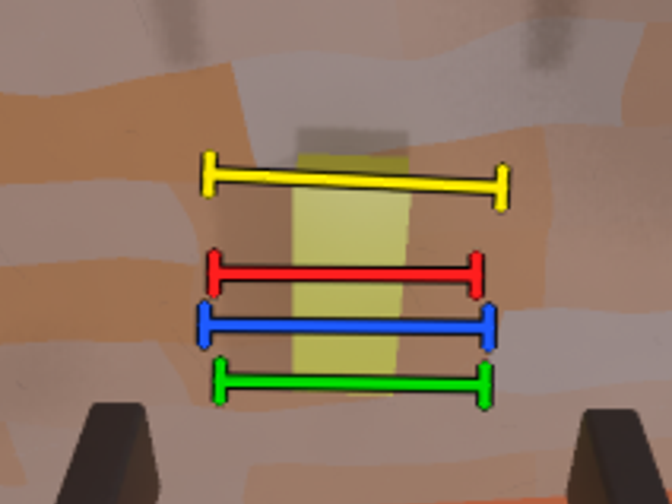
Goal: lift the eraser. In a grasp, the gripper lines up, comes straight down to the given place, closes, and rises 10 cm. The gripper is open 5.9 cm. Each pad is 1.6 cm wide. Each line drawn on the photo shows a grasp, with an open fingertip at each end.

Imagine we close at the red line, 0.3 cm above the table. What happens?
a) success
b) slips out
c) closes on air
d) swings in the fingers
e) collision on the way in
a
